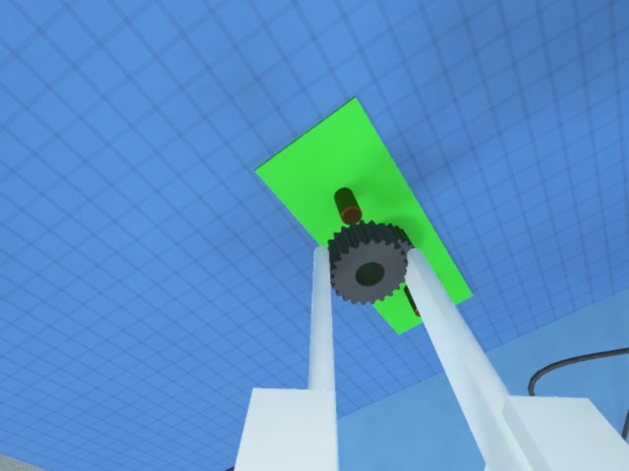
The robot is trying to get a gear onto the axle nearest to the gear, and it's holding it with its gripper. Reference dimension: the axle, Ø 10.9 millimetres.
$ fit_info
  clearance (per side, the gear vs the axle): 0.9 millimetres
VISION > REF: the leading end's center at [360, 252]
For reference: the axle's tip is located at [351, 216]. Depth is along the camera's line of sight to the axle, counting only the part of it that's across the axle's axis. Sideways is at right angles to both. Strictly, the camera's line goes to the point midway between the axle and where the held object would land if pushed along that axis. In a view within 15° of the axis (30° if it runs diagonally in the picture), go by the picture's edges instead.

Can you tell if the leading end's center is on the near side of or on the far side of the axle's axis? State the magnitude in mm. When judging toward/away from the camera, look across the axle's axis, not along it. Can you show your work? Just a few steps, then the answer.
Leading end at [360, 252], axle at [351, 216]
Gap along the axis ≈ 20.3 mm
Pushed straight on, it lands at [351, 228]
Its miss has a component of 10.9 px to the far side
Scale that way ≈ 1.64 px/mm
Offset = 10.9 / 1.64 = 6.6 mm
Answer: 6.6 mm to the far side
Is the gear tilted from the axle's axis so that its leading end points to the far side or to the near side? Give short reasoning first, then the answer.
If it were straight, the gear would be seen about 39° from end-on
It's seen about 36° from end-on
Its rear end leans 39 - 36 = 3° to the near side, so its leading end points to the far side
Answer: Far side
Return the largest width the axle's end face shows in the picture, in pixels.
19
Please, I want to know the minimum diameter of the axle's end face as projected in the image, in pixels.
16
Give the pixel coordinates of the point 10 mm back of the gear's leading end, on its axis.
[365, 264]
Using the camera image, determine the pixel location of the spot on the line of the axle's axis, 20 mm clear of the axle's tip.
[361, 239]
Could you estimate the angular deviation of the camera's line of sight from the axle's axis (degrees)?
33
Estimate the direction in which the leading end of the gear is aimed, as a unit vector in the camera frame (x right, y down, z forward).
[-0.12, -0.51, 0.85]
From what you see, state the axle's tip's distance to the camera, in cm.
17.7 cm
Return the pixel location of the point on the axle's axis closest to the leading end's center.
[361, 239]
